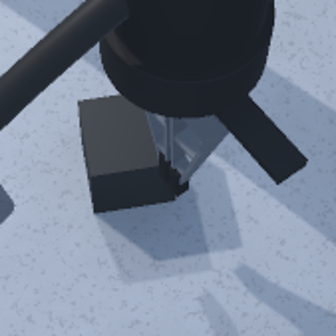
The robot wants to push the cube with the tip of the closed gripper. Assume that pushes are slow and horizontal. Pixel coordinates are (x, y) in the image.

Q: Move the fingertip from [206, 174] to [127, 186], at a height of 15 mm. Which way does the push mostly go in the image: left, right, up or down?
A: left

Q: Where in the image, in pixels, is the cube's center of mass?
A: [127, 151]

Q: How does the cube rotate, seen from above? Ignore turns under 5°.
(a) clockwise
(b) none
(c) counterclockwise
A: a
